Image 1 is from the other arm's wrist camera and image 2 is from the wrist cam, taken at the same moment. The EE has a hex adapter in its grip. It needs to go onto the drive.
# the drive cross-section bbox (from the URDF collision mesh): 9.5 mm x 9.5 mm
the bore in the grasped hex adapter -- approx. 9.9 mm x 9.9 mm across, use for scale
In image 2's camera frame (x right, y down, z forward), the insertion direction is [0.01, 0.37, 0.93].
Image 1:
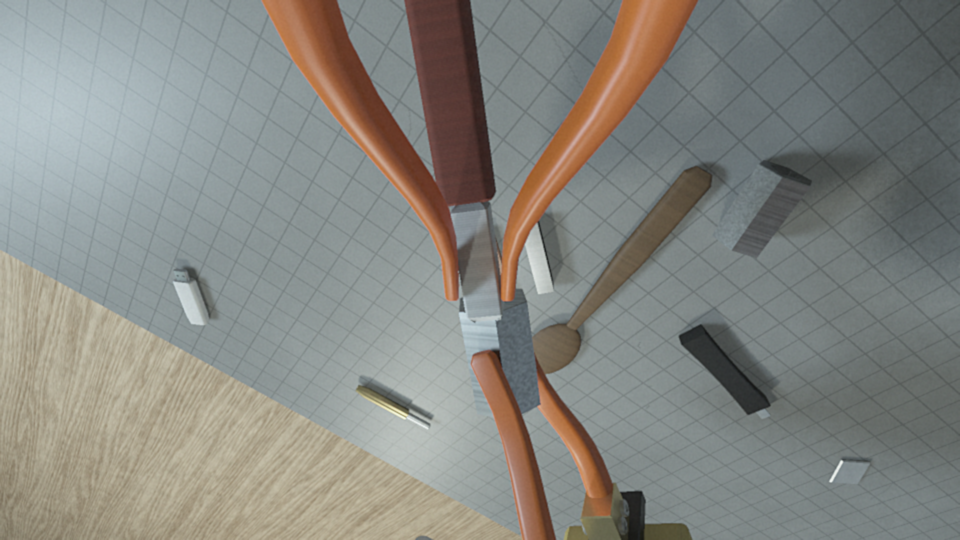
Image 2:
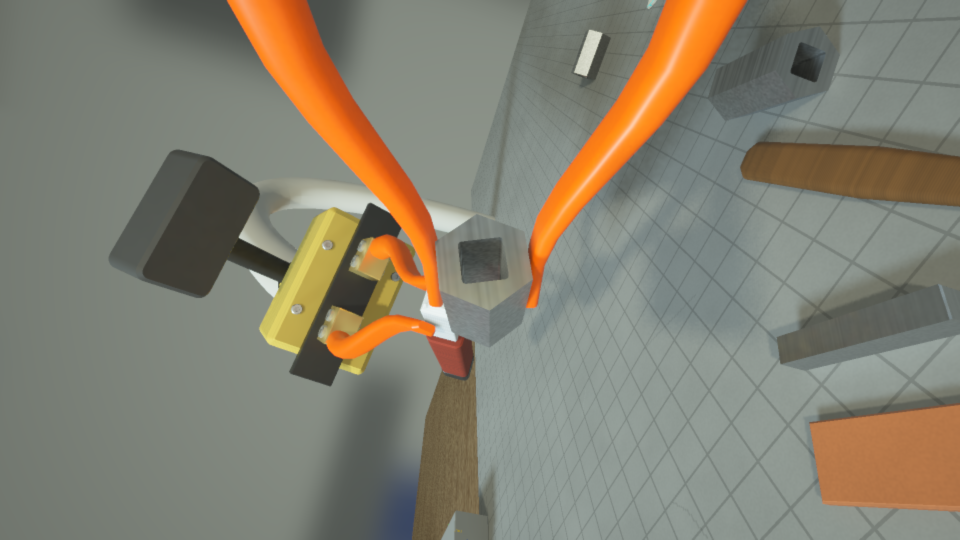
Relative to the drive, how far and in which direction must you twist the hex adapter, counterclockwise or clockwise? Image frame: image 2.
Twist it 22° clockwise.
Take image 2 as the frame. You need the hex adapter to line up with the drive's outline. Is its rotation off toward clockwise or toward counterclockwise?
It's off toward counterclockwise.
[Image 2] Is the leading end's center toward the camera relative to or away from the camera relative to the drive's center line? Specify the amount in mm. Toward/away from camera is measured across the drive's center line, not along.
Toward, 5 mm
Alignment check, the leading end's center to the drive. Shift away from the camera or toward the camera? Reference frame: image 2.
Away
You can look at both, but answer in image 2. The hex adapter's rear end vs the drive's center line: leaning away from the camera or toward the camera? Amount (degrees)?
Away, 1°
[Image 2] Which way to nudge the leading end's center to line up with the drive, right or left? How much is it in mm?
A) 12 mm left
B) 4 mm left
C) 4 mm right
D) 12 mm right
A
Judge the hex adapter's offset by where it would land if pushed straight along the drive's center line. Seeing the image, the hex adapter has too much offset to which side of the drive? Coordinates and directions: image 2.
The right
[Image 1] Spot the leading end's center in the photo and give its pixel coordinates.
(491, 299)
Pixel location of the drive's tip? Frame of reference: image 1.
(487, 316)
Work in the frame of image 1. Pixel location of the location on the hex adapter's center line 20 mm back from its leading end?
(501, 359)
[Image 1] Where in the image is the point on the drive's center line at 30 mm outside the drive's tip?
(501, 412)
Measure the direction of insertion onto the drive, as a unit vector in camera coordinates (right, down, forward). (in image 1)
[-0.15, -0.94, -0.29]
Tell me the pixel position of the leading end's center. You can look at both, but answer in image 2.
(484, 308)
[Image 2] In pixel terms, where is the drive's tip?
(439, 298)
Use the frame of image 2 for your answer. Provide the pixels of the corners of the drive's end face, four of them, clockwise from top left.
(431, 282), (456, 289), (448, 314), (422, 307)
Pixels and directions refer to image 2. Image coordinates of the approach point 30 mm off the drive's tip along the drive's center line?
(427, 255)
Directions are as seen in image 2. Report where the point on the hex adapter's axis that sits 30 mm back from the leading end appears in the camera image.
(483, 267)
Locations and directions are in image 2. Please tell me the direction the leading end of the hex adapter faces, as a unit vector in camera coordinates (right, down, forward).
[0.02, 0.38, 0.92]
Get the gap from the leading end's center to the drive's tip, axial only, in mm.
0 mm
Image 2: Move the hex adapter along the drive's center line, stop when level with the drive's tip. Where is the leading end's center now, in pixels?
(484, 309)
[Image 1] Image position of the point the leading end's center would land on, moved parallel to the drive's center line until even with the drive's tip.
(491, 298)
